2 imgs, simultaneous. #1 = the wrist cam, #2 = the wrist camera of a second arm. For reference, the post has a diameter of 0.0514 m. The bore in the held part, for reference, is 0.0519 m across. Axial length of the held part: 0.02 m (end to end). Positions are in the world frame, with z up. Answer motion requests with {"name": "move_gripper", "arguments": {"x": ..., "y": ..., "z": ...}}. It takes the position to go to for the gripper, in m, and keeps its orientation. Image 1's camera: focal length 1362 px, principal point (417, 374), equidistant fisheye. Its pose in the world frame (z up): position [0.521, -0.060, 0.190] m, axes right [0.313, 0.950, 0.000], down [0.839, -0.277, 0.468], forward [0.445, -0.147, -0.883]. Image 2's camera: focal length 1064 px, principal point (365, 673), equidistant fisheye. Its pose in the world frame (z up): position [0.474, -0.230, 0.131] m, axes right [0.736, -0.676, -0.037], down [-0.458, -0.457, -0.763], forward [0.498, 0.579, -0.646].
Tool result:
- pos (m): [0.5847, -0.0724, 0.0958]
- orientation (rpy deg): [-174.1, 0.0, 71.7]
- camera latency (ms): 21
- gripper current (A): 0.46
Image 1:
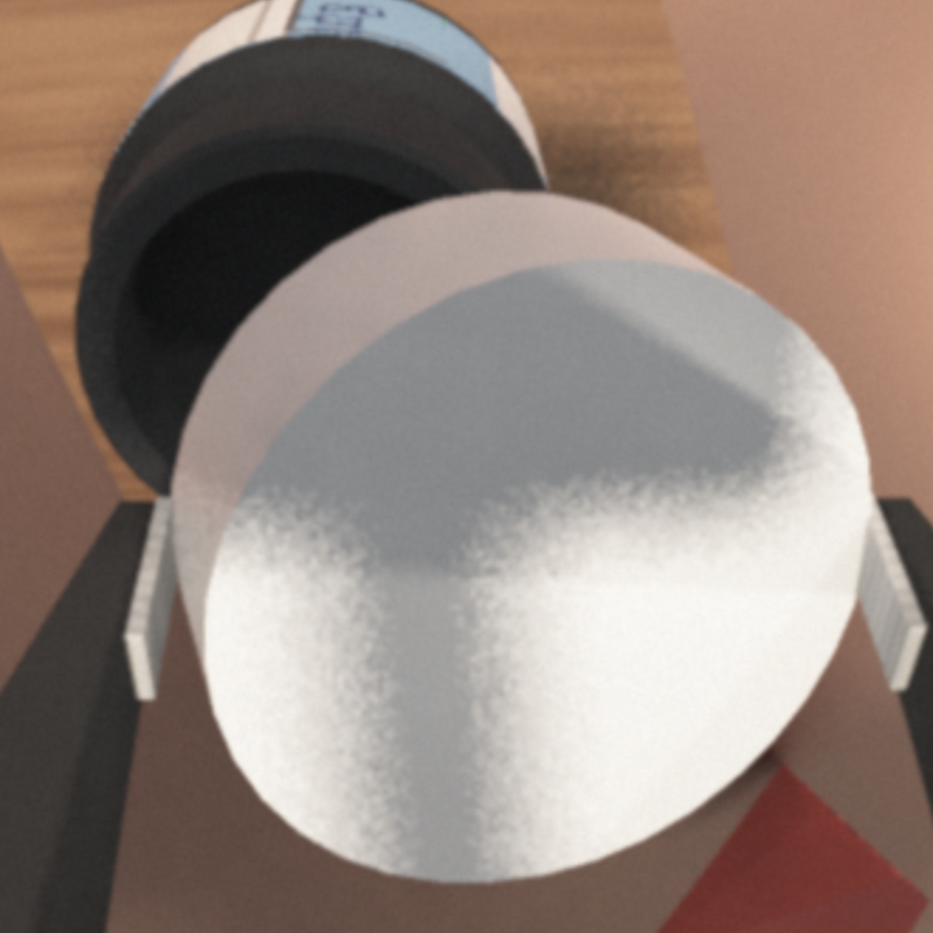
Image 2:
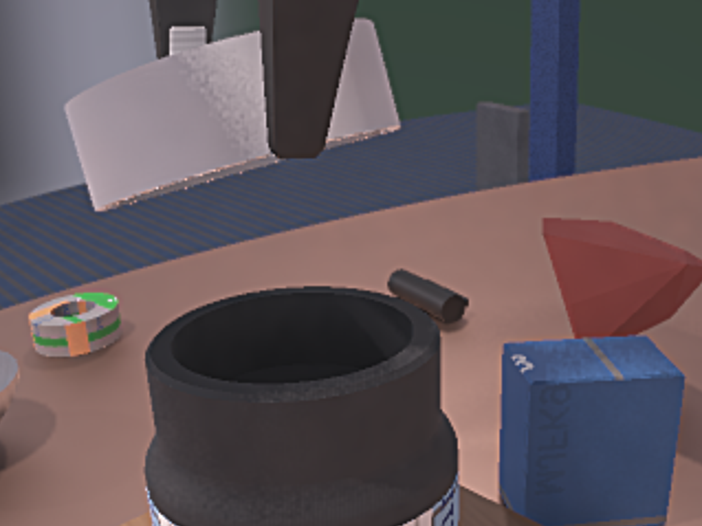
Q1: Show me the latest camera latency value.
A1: 21 ms

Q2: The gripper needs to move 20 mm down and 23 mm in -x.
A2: {"name": "move_gripper", "arguments": {"x": 0.5617, "y": -0.0724, "z": 0.0758}}

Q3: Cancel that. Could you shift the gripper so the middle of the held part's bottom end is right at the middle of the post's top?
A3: {"name": "move_gripper", "arguments": {"x": 0.5792, "y": -0.0889, "z": 0.0691}}
